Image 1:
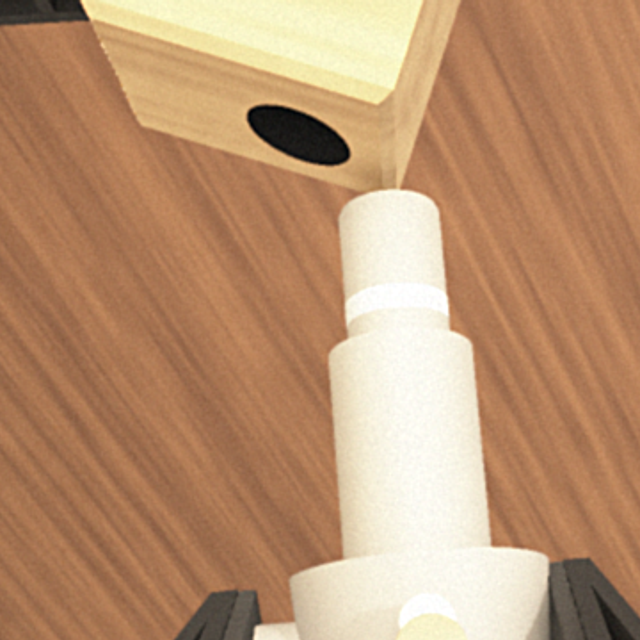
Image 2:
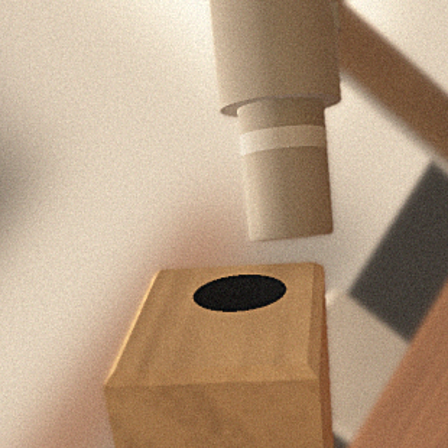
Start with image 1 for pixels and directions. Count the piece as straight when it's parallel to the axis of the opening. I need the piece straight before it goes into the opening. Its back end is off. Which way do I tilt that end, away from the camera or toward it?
Away from the camera.
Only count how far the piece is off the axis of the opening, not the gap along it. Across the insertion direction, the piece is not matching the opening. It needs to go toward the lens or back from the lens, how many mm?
Toward the lens, 3.6 mm.
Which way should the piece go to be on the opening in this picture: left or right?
left
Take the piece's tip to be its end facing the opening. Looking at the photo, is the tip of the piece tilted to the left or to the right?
To the left.
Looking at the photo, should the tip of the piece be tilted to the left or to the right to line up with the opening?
To the right.
